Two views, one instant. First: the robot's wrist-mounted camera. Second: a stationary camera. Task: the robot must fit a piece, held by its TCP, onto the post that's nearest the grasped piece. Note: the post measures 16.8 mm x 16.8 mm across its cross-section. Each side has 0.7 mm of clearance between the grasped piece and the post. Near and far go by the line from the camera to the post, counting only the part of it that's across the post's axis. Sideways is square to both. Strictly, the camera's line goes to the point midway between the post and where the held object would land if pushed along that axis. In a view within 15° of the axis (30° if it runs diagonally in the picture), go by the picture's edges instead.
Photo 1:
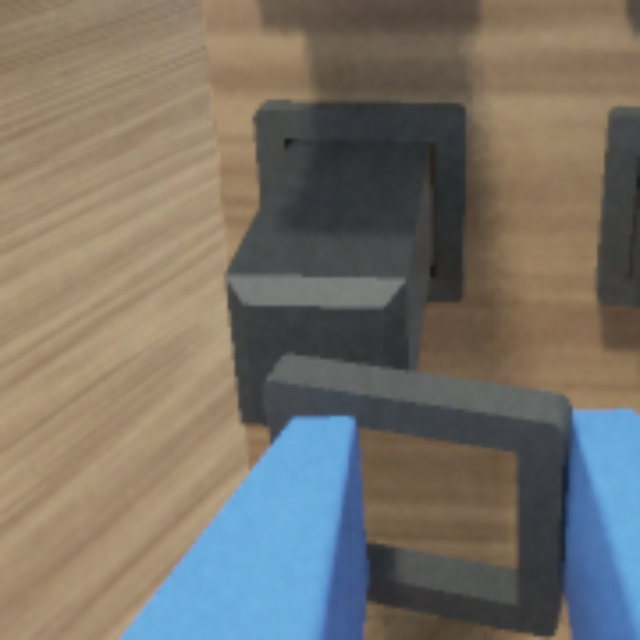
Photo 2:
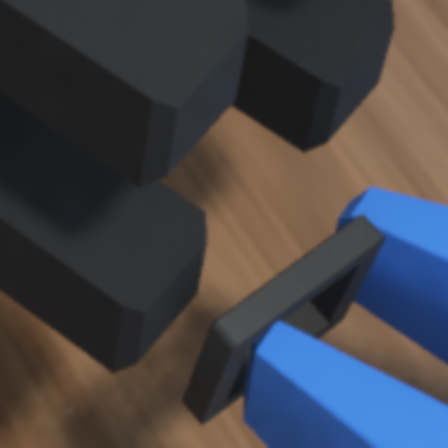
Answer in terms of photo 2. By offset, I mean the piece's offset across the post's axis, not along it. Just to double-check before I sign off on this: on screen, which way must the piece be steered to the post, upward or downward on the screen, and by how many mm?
Downward, 6 mm
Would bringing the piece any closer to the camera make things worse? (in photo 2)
No
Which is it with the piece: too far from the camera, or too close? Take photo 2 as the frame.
Too far from the camera, 11 mm.
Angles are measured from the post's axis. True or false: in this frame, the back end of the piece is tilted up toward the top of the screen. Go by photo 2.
False
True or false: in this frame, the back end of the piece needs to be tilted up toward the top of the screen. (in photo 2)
True
